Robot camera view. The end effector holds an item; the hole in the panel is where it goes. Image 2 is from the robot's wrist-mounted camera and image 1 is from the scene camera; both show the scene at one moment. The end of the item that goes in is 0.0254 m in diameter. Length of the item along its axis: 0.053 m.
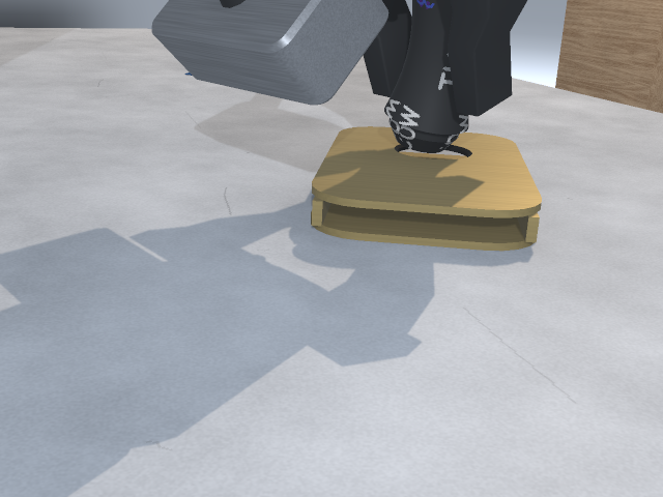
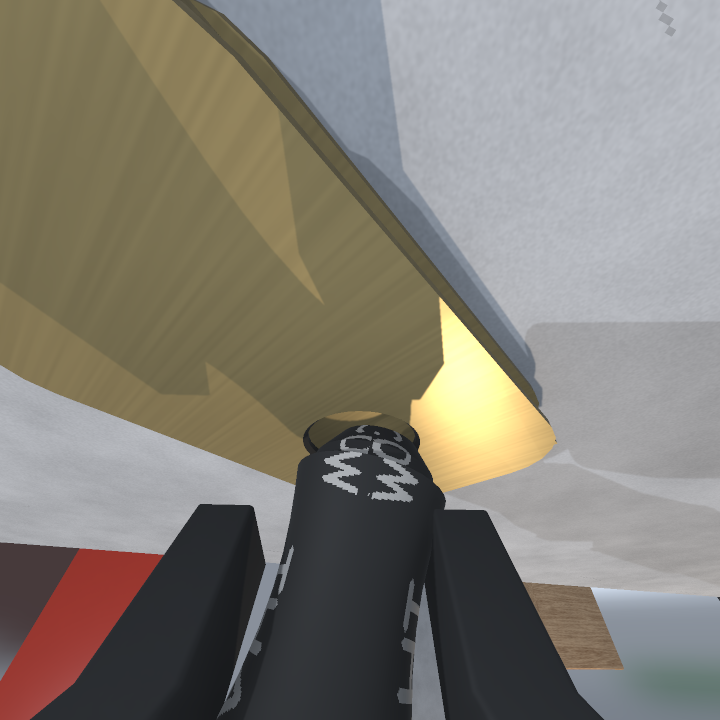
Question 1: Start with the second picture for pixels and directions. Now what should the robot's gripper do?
Tilt the item's back end 12 degrees right, pivoting on its tip. Shift the item 3.8 mm left and 3.1 mm farther from the camera. Then push it straight in.
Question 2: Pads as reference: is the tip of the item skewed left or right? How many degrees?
right, 12 degrees
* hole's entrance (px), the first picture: (433,150)
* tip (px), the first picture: (420,143)
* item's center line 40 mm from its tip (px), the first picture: (447,33)
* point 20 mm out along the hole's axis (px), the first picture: (437,94)
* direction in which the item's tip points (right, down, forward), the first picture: [-0.18, 0.86, 0.47]
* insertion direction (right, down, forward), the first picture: [-0.04, 0.94, 0.34]
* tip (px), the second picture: (377,447)
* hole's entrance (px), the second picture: (361,445)
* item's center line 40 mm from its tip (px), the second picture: (320,709)
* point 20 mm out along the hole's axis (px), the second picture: (358,538)
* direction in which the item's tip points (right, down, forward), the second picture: [0.22, -0.70, 0.68]
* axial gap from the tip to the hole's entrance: 2.3 mm
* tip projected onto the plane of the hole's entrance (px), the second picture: (377,438)
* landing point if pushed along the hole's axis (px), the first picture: (419,149)
